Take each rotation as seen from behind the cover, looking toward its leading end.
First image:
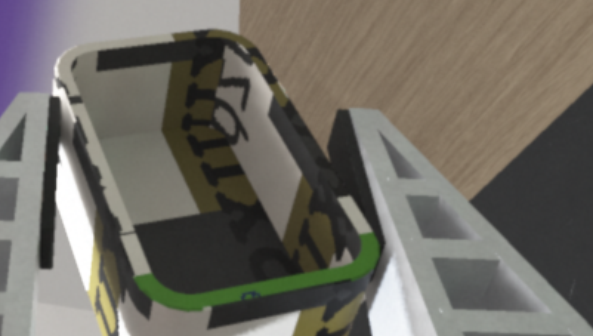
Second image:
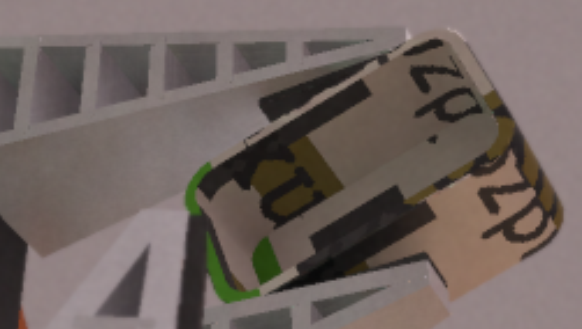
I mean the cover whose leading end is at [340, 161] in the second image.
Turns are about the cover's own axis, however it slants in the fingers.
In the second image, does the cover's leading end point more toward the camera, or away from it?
toward
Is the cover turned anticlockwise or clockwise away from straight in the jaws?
clockwise
